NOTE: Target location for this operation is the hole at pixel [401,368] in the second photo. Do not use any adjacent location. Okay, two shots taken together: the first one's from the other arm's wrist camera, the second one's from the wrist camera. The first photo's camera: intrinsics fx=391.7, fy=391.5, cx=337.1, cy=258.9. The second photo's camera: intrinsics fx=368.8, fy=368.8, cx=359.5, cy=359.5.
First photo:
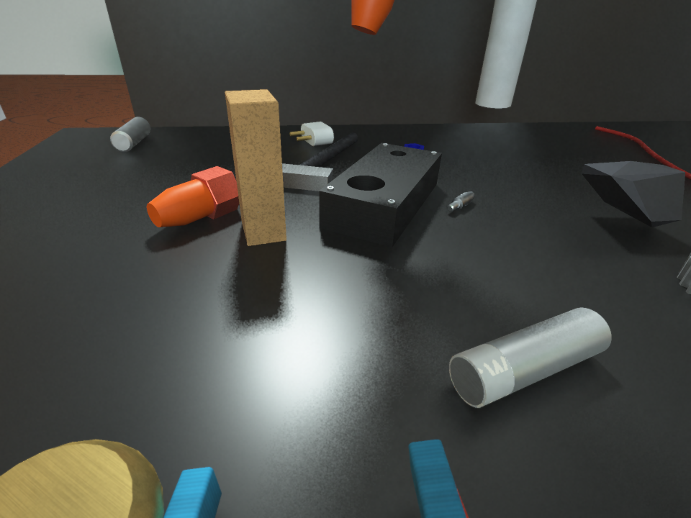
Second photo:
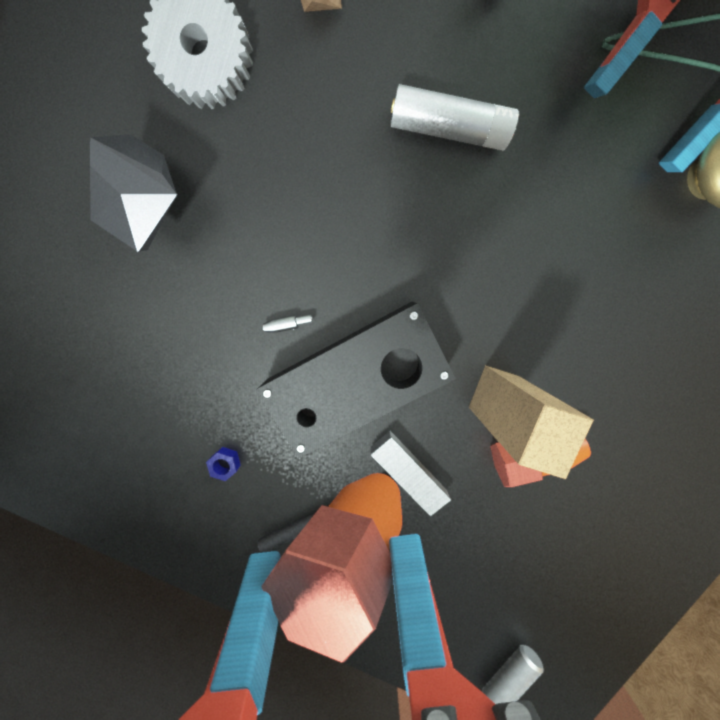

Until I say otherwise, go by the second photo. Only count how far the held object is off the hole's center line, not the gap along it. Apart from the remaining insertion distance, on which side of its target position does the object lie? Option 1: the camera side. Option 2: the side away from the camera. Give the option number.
2
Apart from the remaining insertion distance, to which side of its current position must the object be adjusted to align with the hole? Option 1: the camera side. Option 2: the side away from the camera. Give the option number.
1
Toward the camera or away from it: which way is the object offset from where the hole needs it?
Away
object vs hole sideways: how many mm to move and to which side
23.6 mm, right
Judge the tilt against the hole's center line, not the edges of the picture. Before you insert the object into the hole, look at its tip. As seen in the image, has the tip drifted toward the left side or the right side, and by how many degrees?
The right side, 19.9 degrees
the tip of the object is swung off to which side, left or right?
right
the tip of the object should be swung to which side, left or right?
left
